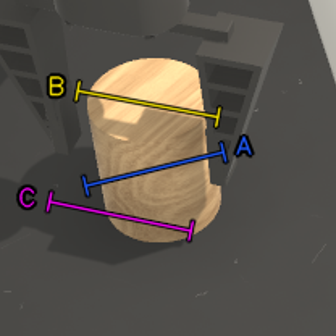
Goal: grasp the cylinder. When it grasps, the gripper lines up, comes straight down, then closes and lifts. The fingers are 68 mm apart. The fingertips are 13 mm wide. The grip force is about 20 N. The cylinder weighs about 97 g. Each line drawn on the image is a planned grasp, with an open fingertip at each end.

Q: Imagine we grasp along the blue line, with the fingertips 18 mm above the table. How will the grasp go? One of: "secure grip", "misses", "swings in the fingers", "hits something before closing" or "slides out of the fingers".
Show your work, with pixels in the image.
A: Open fingertips: (85, 185) and (223, 152)
Way in: clear.
The fingers overlap it by 47 mm from their tips.
Width at the pads: 55 mm
Once gripped, the pads press on it head-on.
Weight: about 97 g
Center of mass: (156, 151), 4 mm horizontally from the middle of where it's gripped
The pads can hold that.
Answer: secure grip
